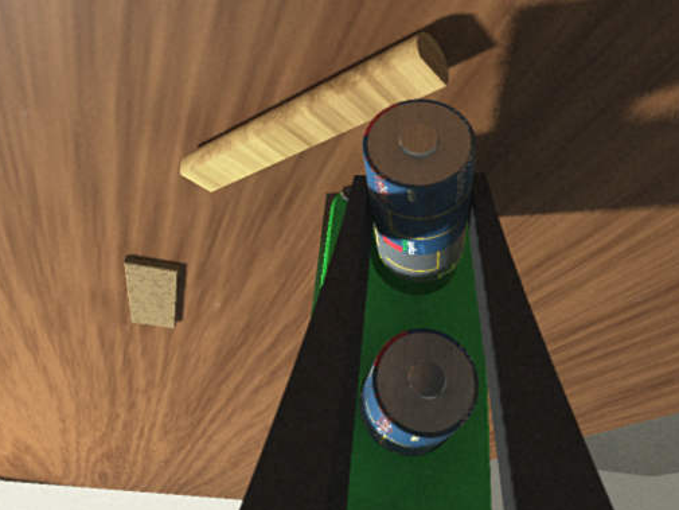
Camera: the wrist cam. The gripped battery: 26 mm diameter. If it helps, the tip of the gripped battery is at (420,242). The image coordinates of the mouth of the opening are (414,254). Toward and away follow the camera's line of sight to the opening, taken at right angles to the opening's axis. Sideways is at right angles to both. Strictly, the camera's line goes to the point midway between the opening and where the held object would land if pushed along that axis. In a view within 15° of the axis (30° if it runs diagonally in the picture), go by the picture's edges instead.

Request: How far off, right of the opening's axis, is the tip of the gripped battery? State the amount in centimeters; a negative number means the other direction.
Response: 0.04
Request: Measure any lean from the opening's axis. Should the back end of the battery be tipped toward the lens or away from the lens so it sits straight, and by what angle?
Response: Away from the lens, 5°
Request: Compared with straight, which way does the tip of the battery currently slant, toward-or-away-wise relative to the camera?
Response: Away from the camera
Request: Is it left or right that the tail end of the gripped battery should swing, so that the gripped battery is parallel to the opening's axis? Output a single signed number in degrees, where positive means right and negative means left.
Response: 11
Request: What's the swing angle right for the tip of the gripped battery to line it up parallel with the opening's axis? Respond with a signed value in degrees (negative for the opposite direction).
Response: -11
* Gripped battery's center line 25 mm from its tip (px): (420,199)
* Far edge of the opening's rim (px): (429,219)
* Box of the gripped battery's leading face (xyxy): [377, 205, 464, 282]
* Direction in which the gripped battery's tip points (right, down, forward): [0.03, 0.51, 0.86]
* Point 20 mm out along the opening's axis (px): (428,222)
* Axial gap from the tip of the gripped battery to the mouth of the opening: 0.55 cm
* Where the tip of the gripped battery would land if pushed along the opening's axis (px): (417,251)
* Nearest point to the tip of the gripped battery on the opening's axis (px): (418,245)
